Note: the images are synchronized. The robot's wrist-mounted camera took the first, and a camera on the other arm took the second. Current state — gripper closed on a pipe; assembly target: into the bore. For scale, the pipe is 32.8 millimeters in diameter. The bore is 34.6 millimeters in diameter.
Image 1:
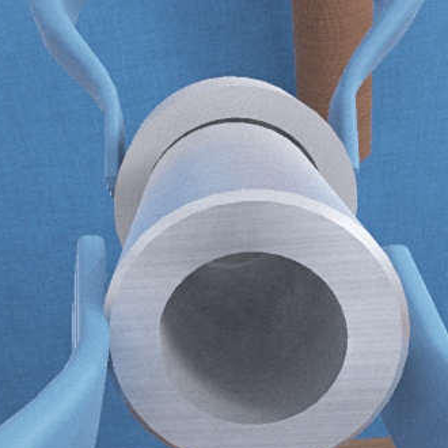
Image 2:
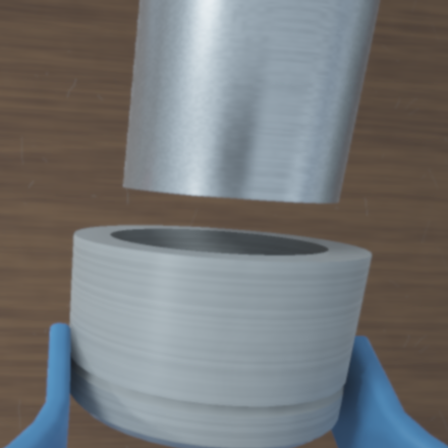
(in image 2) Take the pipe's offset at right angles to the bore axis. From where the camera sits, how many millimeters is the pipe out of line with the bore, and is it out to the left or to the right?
0.9 mm, to the right
